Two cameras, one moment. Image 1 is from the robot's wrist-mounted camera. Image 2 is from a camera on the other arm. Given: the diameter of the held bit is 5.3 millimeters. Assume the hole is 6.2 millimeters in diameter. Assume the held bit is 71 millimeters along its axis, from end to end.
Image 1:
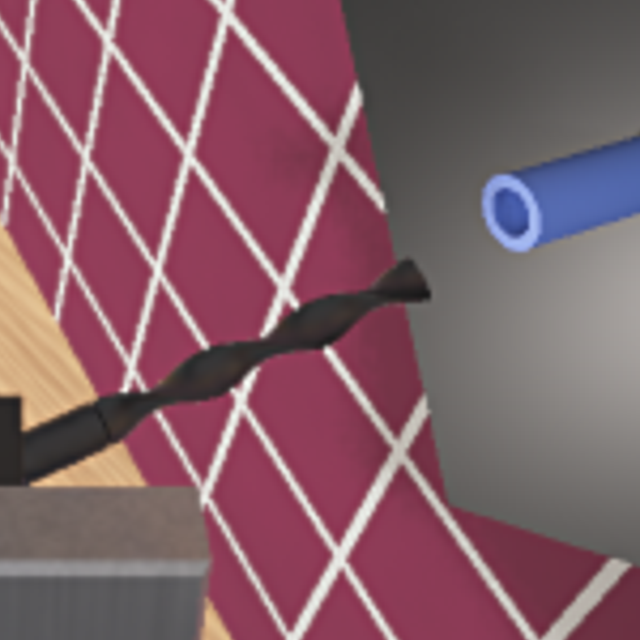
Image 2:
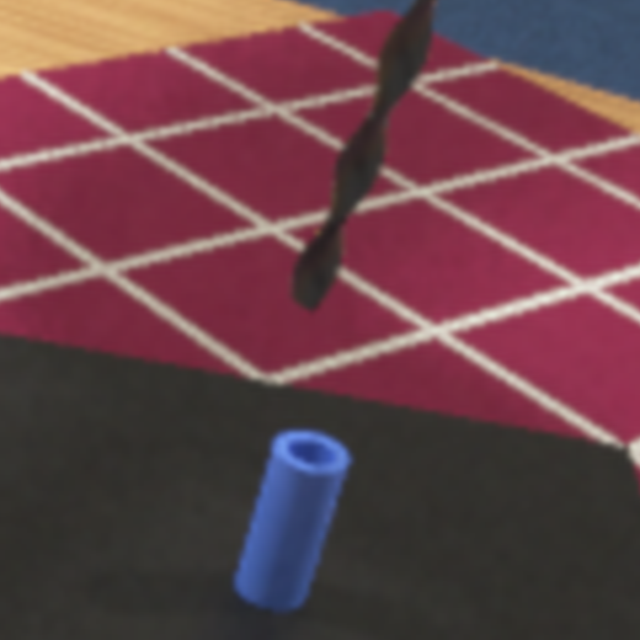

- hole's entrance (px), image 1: (510, 212)
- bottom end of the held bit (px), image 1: (418, 278)
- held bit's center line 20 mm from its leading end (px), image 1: (261, 350)
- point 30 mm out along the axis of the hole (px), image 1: (298, 276)
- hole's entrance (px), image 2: (311, 452)
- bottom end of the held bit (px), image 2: (302, 302)
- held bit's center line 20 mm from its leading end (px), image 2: (366, 145)
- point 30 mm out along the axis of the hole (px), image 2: (376, 236)
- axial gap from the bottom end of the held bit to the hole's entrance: 18.7 mm
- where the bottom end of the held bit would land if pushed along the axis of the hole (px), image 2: (265, 432)
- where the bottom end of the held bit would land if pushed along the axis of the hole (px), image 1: (550, 236)
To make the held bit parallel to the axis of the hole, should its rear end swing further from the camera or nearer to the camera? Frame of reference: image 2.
nearer
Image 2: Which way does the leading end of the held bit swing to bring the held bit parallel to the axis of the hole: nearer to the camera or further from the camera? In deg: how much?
10° further
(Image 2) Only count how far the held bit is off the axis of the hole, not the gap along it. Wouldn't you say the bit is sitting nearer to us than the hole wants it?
No
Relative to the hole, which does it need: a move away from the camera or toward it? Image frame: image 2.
toward
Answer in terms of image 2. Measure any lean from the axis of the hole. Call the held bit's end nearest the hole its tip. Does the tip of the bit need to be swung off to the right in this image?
Yes.
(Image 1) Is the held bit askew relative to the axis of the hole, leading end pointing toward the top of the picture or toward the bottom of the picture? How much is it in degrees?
7° up
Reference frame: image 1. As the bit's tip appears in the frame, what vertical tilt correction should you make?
Tip tilted down
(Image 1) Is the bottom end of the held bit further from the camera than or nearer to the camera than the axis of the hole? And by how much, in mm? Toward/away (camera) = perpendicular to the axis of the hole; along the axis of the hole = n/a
5.0 mm nearer
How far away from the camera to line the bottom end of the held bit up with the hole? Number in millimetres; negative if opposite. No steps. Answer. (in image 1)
5.0
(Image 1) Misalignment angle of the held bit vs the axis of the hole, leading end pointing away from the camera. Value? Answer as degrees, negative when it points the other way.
-9
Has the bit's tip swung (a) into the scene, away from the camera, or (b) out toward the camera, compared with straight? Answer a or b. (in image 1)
b
